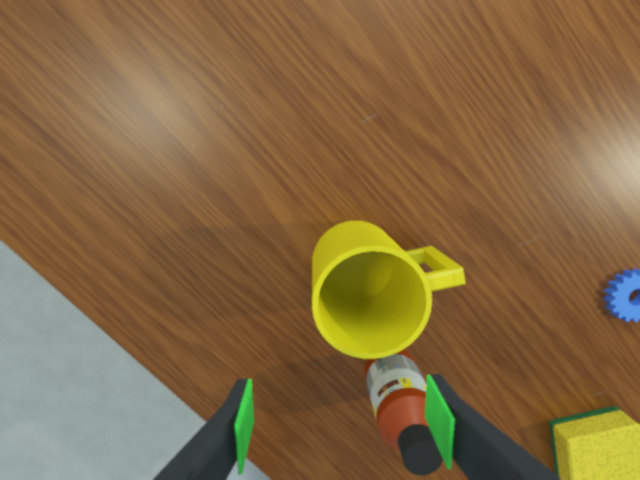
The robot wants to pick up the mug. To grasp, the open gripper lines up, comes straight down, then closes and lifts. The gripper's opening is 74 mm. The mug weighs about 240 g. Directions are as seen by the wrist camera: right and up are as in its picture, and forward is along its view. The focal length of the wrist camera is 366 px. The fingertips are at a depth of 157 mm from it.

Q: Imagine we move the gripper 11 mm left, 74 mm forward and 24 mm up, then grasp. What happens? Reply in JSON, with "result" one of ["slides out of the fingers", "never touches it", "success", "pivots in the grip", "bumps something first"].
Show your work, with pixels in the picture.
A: Open fingertips: [256, 310] and [374, 308]
Their height above the table: 108 mm
Way in: clear.
Between the pads: nothing. They close 7 mm short of it.
Answer: {"result": "never touches it"}

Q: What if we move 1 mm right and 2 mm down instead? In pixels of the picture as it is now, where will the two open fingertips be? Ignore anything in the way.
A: [254, 405] and [427, 401]

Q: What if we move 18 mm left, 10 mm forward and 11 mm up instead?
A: [216, 366] and [378, 363]

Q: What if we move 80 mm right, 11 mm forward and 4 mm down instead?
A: [432, 398] and [592, 394]

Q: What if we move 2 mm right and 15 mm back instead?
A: [249, 417] and [441, 412]
